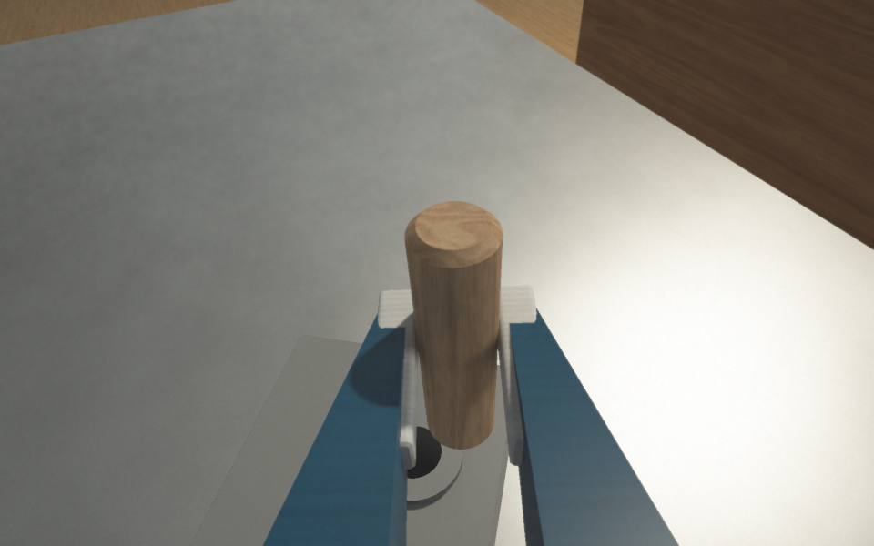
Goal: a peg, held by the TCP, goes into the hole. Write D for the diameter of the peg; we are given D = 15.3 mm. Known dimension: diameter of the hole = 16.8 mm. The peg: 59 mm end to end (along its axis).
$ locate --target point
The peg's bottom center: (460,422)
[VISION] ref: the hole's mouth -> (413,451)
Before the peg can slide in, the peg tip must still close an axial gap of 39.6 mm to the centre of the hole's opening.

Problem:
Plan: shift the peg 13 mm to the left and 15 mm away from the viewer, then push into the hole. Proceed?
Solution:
Yes. It's already straight, so go ahead.
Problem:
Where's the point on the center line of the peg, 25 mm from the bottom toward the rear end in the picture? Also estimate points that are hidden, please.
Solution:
(458,357)
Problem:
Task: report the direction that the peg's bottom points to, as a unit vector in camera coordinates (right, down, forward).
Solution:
[0.05, 0.71, 0.71]
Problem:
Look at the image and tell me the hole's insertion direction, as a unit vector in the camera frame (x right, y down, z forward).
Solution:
[0.05, 0.71, 0.70]
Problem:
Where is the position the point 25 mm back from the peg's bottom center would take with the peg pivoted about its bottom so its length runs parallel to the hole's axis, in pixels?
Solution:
(458,355)
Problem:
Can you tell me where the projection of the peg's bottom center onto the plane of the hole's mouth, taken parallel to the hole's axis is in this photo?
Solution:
(463,496)
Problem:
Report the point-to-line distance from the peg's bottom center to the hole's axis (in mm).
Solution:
20 mm
